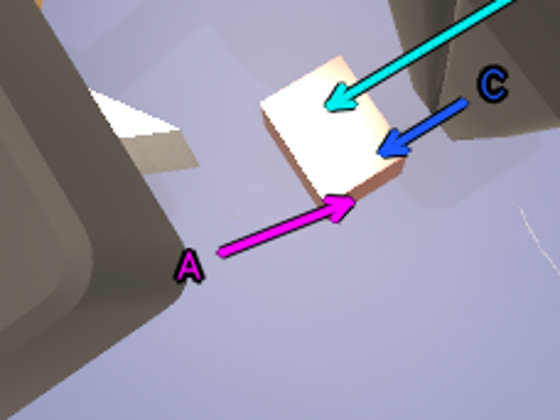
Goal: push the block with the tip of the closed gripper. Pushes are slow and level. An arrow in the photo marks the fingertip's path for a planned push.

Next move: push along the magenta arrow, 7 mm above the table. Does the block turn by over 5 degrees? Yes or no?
Yes
